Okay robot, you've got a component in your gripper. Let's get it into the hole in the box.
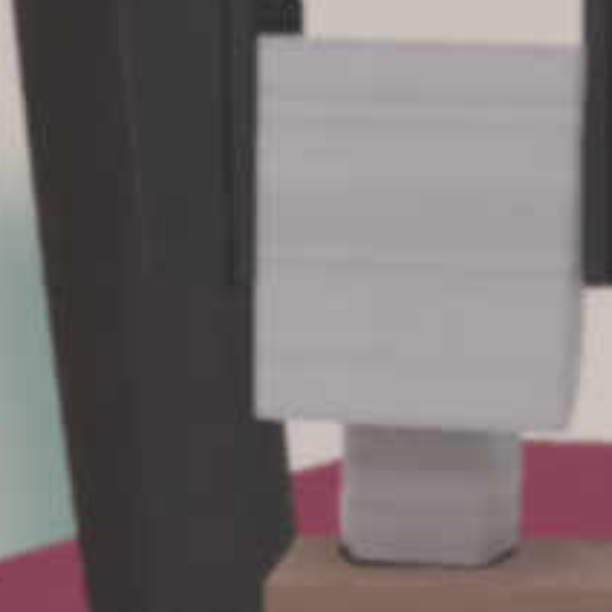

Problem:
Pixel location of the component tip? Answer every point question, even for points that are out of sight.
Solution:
(423, 550)
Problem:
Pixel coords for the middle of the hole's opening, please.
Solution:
(424, 556)
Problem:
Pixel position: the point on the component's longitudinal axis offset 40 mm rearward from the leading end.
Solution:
(437, 51)
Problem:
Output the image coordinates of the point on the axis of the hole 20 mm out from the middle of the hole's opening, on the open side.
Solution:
(424, 312)
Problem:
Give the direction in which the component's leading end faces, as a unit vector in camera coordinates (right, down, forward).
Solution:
[-0.03, 0.98, 0.18]
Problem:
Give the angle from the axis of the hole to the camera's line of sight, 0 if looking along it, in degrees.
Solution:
77.9 deg
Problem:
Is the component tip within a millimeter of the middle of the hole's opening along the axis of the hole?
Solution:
Yes
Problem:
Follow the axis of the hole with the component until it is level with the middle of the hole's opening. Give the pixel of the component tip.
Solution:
(423, 556)
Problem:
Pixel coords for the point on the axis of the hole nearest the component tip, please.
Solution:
(424, 550)
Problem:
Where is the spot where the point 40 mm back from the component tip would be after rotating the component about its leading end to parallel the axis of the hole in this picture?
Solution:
(422, 52)
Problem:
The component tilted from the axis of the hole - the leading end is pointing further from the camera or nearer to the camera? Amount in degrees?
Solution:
Further, 3.4 deg
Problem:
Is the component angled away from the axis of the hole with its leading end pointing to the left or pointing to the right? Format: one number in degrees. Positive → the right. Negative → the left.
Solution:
-1.7
